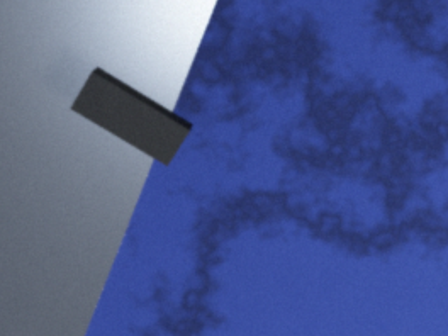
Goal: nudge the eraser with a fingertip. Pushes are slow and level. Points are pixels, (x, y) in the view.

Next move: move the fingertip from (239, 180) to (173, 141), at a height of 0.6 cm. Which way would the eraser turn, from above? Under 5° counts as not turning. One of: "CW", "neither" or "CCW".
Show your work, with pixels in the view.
In the view, it goes mostly left.
The center of mass is at (132, 116).
The push's line passes through the center of mass.
Pushing left, through the center of mass, slides it with almost no turn.
Answer: neither
